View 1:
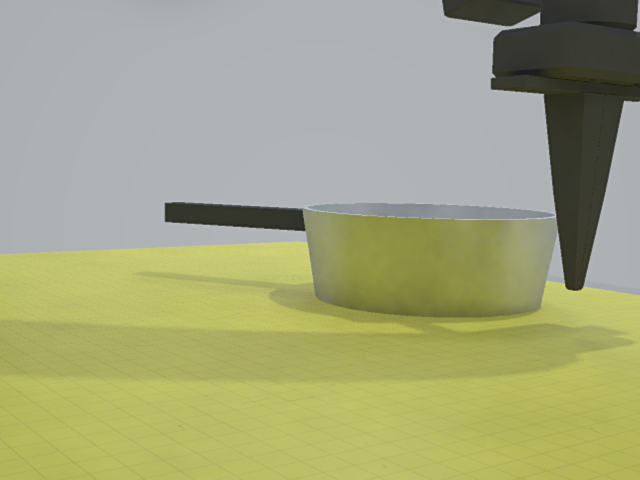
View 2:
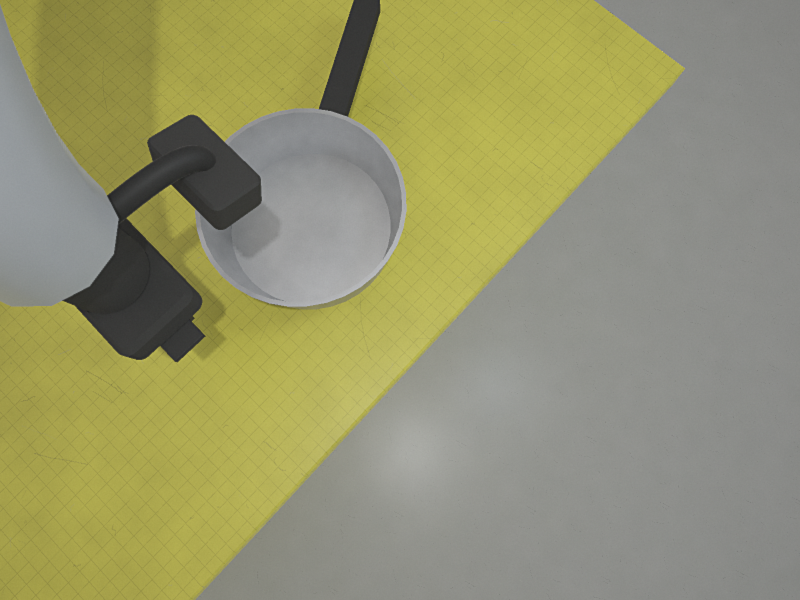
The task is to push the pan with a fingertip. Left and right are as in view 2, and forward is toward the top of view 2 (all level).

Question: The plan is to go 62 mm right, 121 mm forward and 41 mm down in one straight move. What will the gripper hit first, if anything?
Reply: The pan
